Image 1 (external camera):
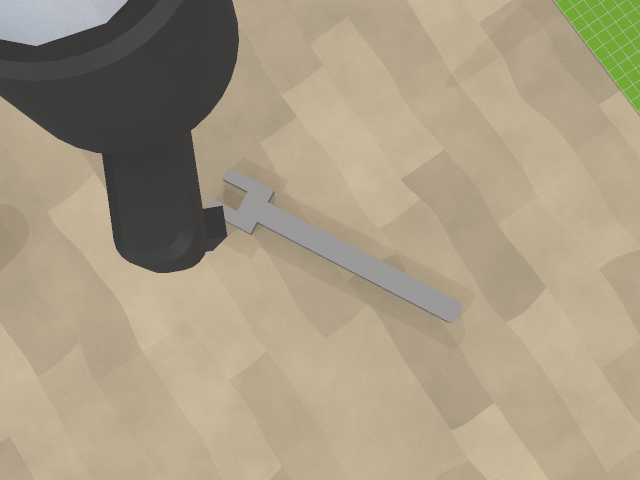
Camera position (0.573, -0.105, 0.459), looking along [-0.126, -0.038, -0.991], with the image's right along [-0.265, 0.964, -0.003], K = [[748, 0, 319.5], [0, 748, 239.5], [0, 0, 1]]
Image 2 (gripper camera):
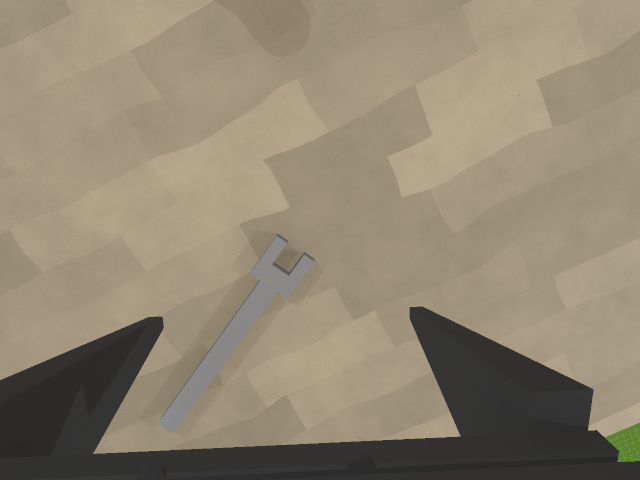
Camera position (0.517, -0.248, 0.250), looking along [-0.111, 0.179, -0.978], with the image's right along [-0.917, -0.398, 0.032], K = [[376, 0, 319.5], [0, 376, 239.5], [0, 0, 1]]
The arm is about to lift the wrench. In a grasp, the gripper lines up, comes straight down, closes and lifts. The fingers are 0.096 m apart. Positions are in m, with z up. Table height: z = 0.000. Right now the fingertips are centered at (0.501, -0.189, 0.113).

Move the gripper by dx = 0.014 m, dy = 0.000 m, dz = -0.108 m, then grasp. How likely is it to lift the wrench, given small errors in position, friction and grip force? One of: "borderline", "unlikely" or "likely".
borderline

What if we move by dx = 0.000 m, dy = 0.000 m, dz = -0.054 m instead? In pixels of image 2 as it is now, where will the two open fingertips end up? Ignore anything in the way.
(201, 278) and (382, 272)

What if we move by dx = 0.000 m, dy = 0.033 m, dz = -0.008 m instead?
(145, 381) and (370, 371)

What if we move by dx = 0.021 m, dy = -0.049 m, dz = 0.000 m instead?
(150, 183) and (416, 176)

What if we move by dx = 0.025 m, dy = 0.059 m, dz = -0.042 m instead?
(110, 368) and (295, 361)

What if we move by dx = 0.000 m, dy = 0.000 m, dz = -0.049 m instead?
(198, 281) and (384, 275)

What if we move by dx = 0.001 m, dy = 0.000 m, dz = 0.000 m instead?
(161, 321) and (407, 311)

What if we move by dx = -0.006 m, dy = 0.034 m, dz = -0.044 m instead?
(184, 347) and (368, 339)
